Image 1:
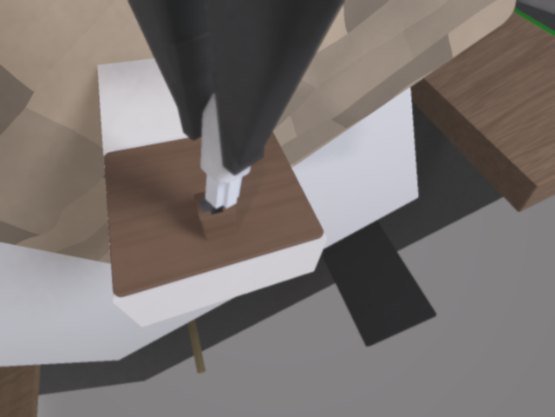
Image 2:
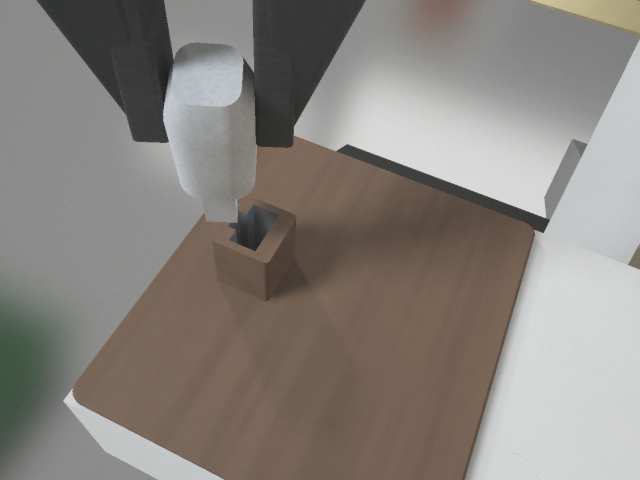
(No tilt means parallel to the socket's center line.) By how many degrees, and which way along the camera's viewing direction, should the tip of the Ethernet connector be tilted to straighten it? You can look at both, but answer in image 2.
13° toward the camera
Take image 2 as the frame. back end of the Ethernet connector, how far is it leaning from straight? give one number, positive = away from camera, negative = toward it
-13°
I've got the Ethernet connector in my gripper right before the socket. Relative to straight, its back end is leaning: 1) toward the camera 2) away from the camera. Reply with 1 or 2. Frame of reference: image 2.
1
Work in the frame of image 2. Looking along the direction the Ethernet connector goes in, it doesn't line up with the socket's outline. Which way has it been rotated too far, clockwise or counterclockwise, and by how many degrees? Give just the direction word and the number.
counterclockwise 26
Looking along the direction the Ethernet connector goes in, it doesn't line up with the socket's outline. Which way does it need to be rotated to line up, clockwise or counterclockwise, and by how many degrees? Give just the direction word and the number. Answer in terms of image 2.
clockwise 26
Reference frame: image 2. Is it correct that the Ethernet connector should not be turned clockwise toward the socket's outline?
No
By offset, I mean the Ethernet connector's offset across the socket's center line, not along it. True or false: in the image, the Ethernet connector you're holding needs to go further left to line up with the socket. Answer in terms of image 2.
False
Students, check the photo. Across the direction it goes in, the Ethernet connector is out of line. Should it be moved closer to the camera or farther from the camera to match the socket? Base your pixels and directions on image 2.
Closer
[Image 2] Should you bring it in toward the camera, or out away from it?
In toward the camera
